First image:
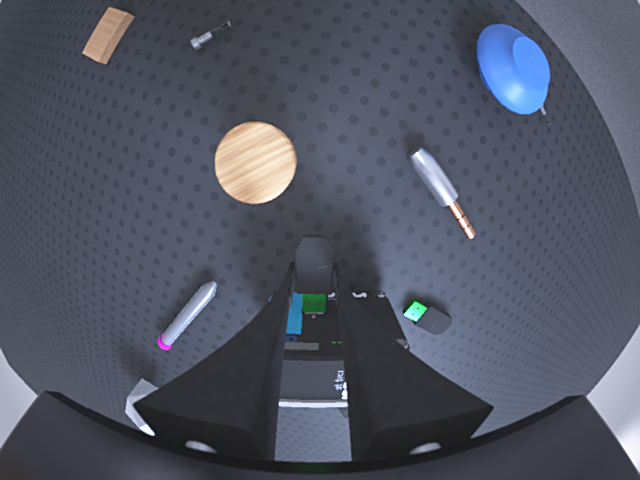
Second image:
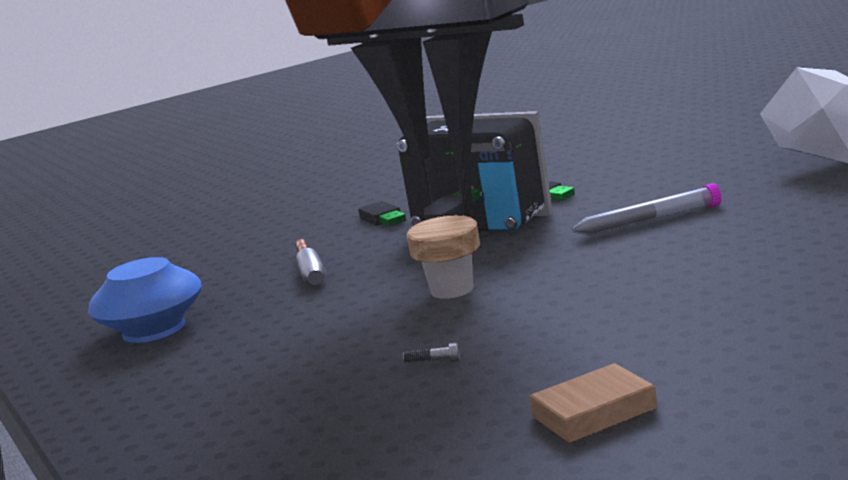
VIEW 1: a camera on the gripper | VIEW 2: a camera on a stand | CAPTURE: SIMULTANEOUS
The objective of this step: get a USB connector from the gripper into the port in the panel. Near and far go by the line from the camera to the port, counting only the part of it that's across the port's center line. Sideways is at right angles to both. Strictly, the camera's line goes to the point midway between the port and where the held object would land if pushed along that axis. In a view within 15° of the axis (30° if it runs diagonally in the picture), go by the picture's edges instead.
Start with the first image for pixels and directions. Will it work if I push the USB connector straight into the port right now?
Not yet. Shift the USB connector 3 mm farther from the camera. Then slide it straight in.
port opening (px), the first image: [313, 311]
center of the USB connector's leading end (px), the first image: [313, 310]
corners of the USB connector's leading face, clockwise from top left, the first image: [302, 307], [325, 307], [325, 312], [302, 312]
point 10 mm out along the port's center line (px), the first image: [313, 295]
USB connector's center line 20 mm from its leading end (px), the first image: [314, 276]
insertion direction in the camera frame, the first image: [-0.02, 0.94, 0.34]
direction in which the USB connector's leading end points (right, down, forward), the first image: [-0.02, 0.94, 0.34]
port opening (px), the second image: [473, 196]
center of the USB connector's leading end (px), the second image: [470, 193]
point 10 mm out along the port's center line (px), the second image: [465, 202]
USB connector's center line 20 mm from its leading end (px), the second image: [453, 205]
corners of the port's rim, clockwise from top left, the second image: [463, 192], [482, 192], [484, 200], [464, 200]
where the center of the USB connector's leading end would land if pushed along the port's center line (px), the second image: [472, 191]
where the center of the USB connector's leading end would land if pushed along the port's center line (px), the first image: [313, 314]
